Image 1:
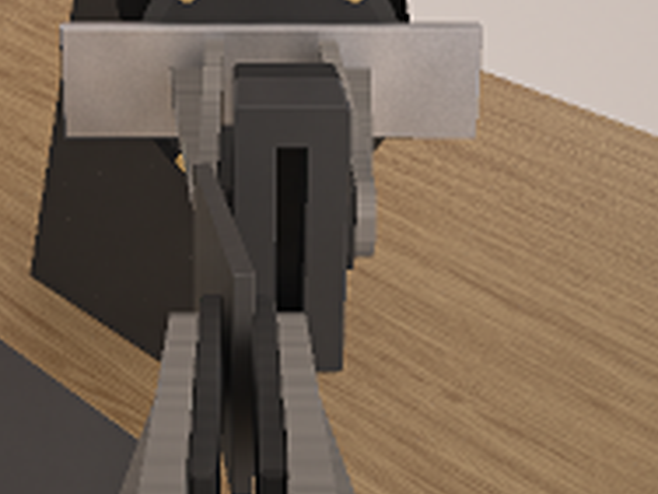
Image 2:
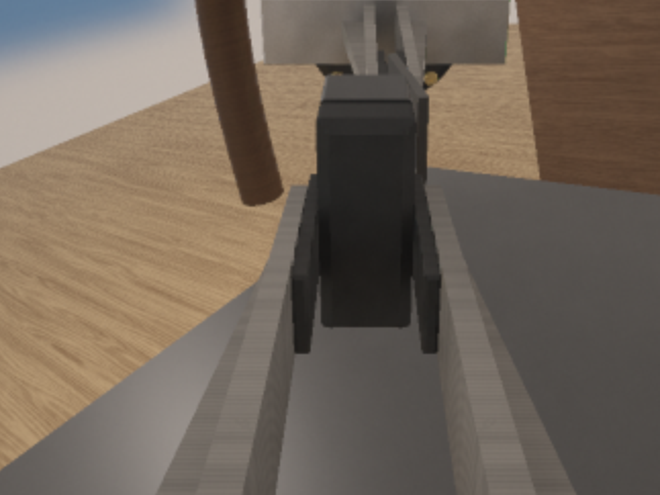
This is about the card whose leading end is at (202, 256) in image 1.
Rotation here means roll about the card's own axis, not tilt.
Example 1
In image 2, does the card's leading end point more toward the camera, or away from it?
toward

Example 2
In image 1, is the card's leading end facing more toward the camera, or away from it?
away
